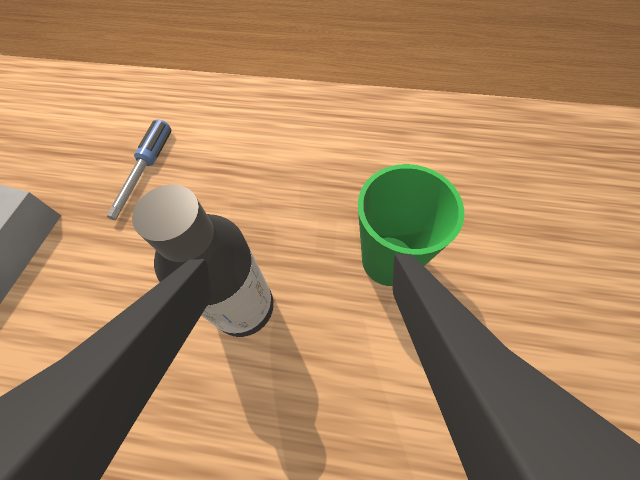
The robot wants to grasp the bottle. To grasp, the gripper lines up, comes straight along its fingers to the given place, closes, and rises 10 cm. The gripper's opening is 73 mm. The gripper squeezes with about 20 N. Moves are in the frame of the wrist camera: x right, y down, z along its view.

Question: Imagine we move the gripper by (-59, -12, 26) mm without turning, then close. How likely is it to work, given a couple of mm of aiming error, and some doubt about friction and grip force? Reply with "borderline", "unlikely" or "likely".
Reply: likely

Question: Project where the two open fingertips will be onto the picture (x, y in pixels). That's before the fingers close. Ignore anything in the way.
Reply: (102, 246) and (256, 242)
